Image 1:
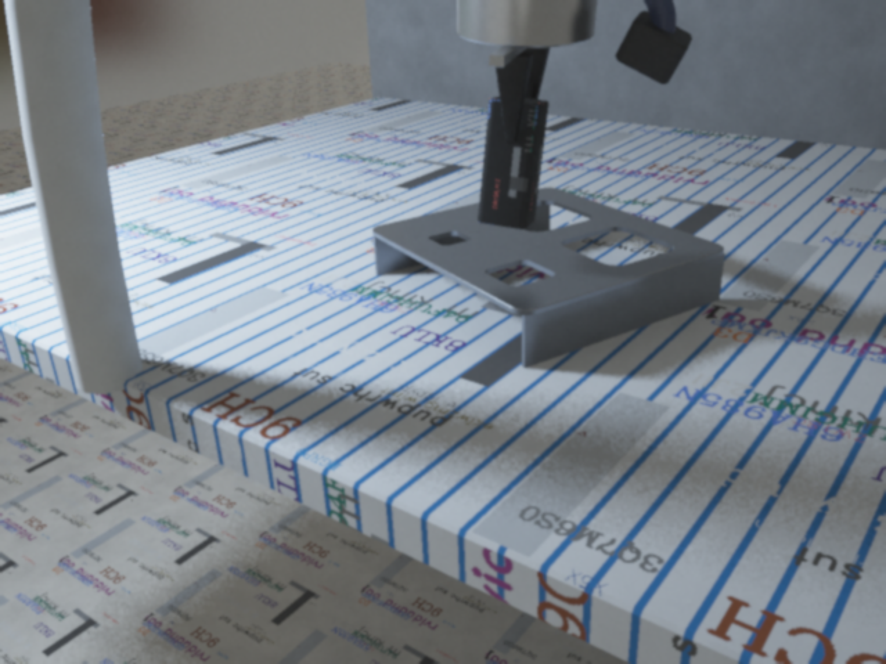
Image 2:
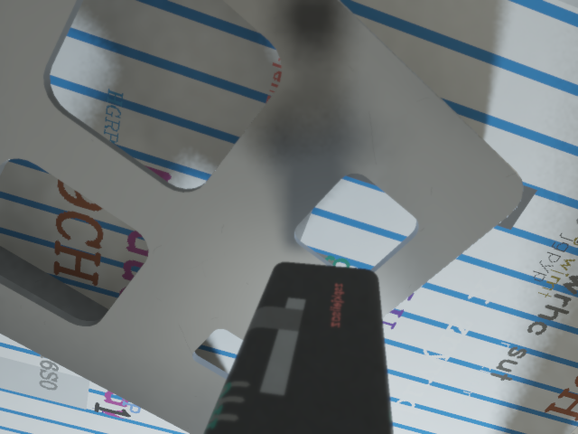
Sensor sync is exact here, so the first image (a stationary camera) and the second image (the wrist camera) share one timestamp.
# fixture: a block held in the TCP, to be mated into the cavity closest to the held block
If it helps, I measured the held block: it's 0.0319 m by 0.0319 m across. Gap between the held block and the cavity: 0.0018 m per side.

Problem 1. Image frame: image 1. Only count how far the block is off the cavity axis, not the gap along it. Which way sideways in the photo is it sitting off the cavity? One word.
left
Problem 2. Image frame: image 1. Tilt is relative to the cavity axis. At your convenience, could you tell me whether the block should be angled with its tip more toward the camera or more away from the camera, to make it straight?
Away
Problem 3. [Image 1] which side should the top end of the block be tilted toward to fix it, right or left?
left
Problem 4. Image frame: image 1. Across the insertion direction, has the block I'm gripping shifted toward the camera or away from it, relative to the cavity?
It has shifted away from the camera.
